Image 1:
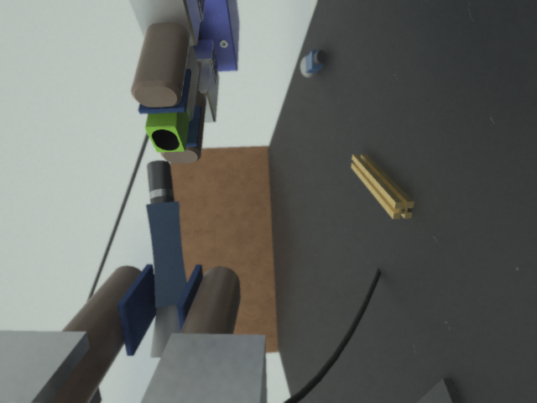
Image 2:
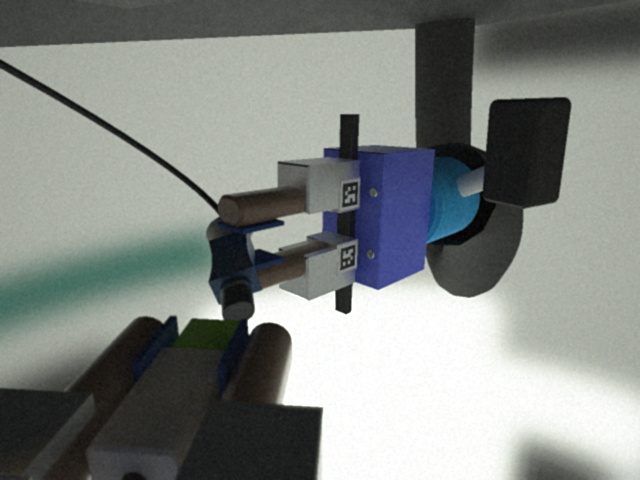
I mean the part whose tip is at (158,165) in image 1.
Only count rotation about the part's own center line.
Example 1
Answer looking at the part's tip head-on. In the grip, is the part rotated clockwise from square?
no
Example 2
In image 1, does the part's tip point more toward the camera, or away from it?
away
